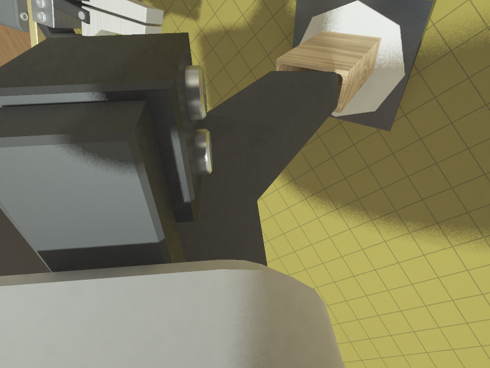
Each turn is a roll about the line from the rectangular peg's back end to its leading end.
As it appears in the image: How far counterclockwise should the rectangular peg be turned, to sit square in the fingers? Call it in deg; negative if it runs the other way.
-9
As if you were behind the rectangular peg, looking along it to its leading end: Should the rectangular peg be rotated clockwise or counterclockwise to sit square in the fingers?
clockwise
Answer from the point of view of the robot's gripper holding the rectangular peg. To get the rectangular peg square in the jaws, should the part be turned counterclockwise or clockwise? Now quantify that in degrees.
9 degrees clockwise
